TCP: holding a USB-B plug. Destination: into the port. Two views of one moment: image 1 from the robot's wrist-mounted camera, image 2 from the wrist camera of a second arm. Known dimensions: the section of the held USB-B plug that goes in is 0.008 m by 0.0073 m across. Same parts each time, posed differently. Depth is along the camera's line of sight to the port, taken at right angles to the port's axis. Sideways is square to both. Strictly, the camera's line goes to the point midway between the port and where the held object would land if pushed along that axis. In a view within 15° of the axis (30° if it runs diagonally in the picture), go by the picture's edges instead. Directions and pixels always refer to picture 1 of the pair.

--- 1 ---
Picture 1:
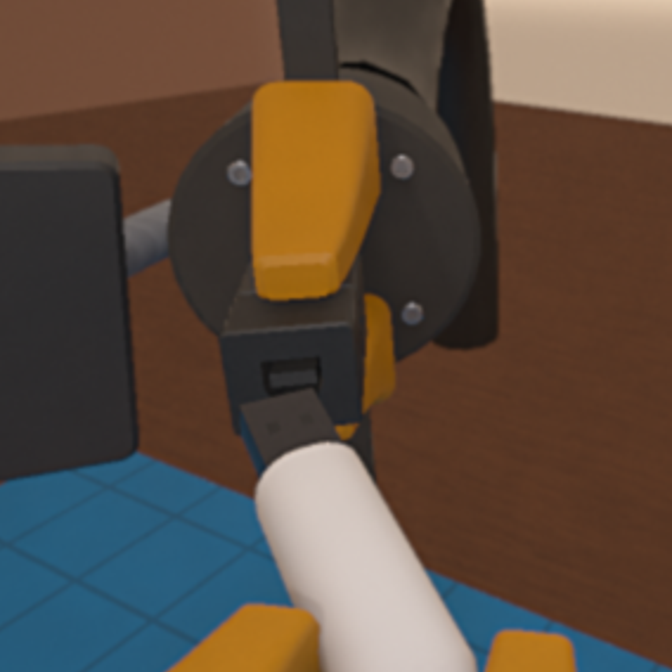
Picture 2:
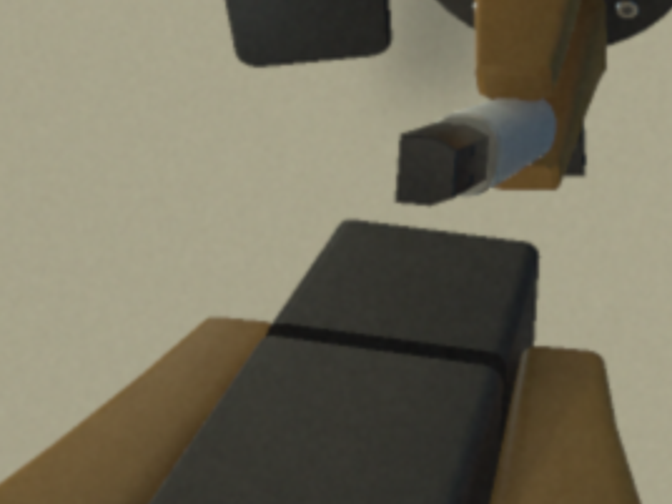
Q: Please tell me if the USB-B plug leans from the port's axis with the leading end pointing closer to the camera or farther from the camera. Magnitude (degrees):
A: 0°

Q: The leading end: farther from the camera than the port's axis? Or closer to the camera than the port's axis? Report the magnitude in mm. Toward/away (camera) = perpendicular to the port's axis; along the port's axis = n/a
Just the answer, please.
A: 9.0 mm closer

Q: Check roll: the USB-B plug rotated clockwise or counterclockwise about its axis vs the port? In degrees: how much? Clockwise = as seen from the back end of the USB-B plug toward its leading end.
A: 4° clockwise

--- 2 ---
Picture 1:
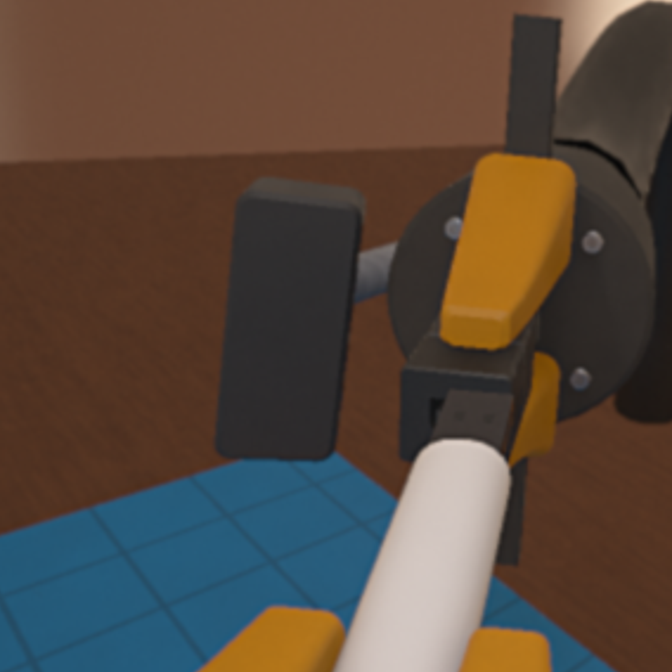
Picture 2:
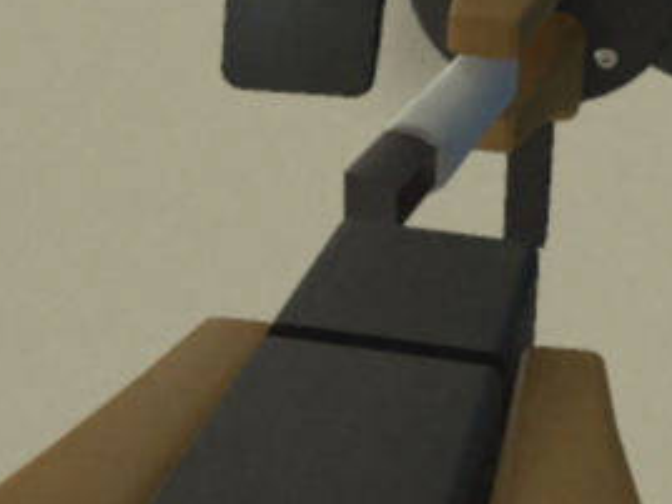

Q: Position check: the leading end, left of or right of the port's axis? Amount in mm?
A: 3.2 mm right

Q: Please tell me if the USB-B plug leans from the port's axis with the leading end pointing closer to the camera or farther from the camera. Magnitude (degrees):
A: 5° closer

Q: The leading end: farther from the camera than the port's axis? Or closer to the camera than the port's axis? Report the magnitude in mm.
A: 18.6 mm closer

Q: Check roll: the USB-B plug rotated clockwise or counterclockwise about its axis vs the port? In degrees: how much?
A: 0°

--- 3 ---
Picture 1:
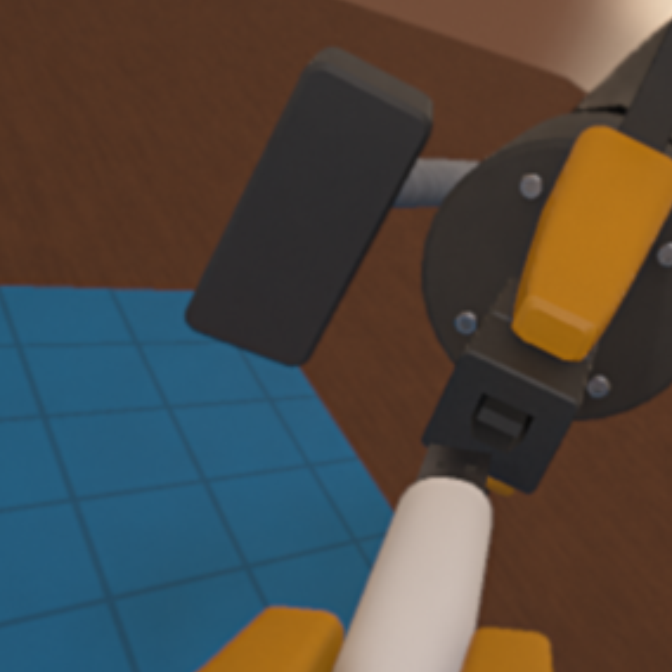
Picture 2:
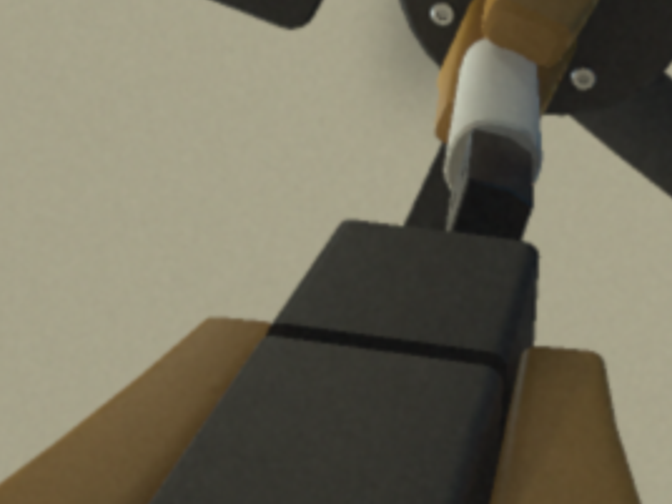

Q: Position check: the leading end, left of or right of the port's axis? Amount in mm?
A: 2.3 mm left

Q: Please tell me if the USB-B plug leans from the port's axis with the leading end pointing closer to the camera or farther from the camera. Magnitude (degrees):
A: 12° farther

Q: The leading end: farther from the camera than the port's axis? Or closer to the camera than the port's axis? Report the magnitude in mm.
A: 2.0 mm farther

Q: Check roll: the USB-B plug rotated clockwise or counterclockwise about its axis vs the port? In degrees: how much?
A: 14° counterclockwise

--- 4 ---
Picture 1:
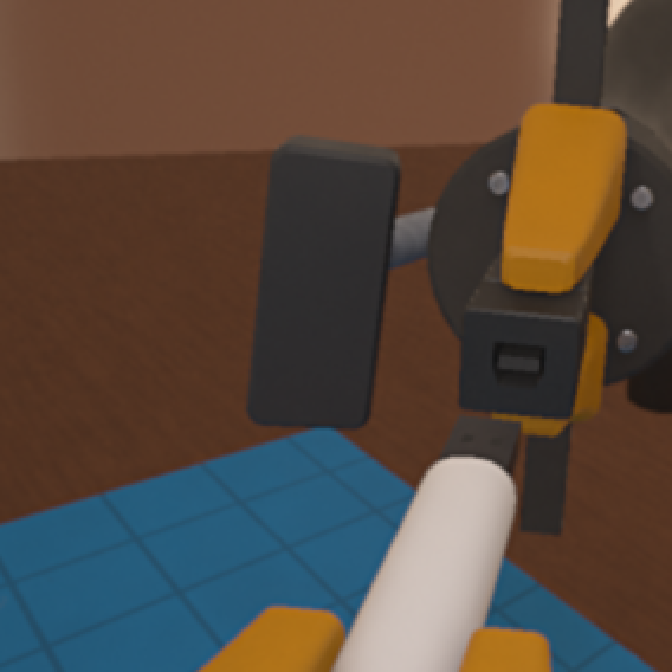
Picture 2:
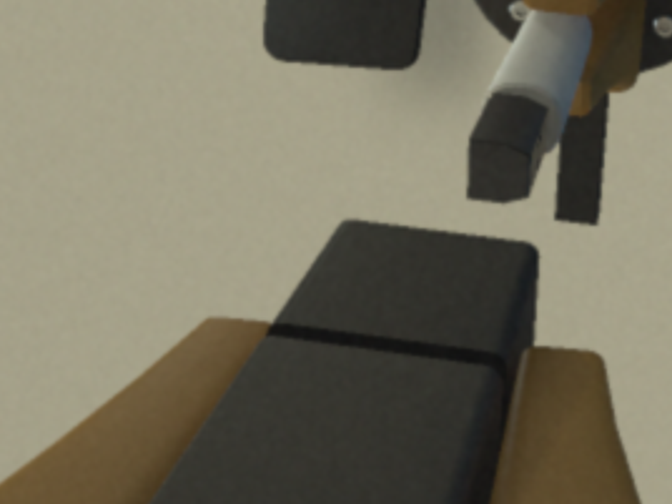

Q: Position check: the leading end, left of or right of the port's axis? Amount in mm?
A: 0.0 mm

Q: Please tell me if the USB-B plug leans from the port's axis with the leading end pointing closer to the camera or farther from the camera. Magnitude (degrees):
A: 0°

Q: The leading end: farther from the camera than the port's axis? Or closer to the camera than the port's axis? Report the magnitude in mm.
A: 0.0 mm

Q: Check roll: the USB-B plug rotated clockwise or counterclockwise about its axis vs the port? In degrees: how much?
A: 0°

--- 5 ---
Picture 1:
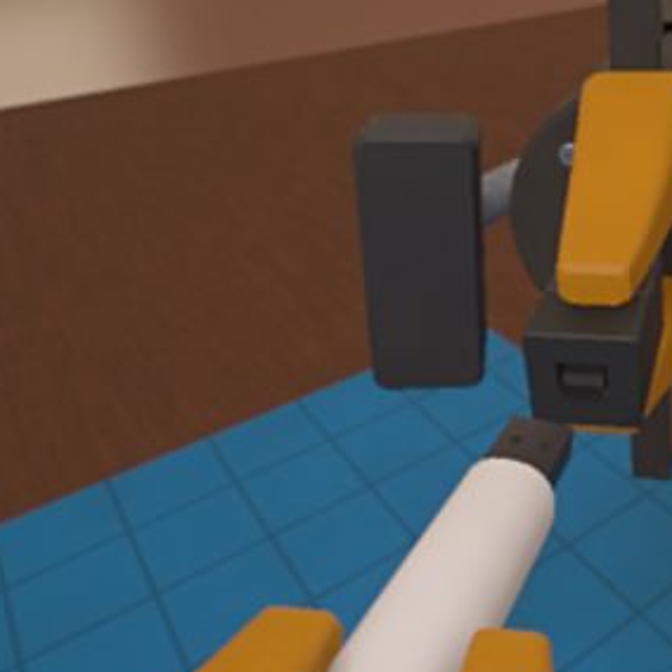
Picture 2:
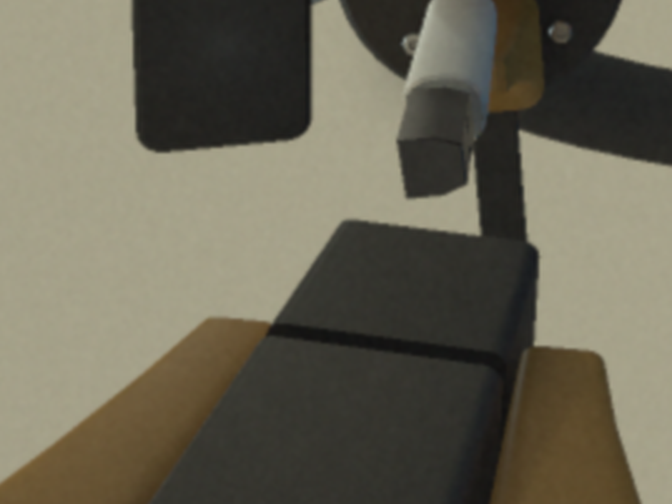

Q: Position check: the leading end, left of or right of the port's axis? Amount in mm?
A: 2.4 mm left

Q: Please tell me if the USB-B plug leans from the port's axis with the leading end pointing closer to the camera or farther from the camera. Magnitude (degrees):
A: 9° farther

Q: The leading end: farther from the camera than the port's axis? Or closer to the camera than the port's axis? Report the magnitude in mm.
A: 7.3 mm closer

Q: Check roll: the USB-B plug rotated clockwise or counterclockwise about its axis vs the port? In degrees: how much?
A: 8° clockwise
